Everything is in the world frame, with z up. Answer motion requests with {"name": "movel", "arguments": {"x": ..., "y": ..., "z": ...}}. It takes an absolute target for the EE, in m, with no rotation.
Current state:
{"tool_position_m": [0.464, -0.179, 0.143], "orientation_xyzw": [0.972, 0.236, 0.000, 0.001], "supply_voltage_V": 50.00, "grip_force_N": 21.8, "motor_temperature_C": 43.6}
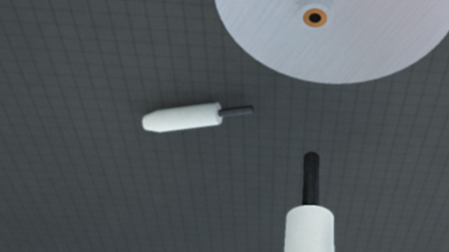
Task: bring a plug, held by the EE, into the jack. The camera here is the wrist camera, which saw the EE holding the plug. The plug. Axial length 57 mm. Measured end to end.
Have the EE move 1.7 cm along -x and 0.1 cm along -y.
{"name": "movel", "arguments": {"x": 0.447, "y": -0.180, "z": 0.143}}
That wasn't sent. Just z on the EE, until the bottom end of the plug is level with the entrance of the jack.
{"name": "movel", "arguments": {"x": 0.464, "y": -0.179, "z": 0.088}}
